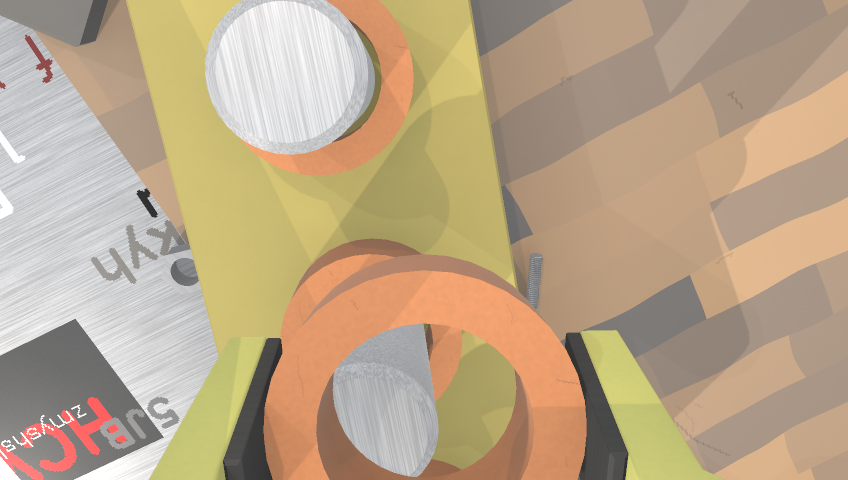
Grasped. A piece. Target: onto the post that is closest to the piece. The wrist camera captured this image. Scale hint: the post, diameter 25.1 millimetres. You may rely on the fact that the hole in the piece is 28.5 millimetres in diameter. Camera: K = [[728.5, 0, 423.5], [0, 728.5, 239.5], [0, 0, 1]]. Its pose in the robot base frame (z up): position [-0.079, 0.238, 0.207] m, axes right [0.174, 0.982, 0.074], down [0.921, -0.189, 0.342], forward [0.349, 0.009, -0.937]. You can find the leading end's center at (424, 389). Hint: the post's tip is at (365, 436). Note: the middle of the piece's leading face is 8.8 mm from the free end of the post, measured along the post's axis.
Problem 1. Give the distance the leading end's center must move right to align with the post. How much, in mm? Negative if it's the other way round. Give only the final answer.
-9.7
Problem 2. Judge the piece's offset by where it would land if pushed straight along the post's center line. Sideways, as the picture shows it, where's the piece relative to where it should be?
Too far right
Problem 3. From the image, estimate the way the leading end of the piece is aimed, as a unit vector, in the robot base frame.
[0.26, 0.02, -0.97]
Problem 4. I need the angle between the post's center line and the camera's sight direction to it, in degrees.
27°
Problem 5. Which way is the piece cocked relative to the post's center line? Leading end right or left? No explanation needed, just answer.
right
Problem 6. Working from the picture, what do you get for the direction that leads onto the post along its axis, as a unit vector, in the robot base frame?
[0.15, 0.00, -0.99]
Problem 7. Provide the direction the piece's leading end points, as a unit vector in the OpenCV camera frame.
[0.00, -0.10, 1.00]
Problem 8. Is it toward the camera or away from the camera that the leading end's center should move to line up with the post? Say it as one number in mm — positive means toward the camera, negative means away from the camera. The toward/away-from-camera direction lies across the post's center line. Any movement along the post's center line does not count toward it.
-12.1
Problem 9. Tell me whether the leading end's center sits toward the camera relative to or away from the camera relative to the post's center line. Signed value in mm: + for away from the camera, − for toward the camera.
-12.1
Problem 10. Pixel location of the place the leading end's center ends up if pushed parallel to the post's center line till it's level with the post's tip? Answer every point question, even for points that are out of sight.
(422, 368)
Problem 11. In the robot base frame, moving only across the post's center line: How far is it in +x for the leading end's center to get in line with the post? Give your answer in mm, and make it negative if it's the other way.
10.1
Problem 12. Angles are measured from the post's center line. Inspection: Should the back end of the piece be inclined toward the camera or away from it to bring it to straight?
The back end should be inclined 6° away from the camera.
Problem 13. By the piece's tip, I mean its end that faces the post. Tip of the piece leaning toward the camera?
No
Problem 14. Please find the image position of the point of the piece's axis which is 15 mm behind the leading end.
(425, 422)
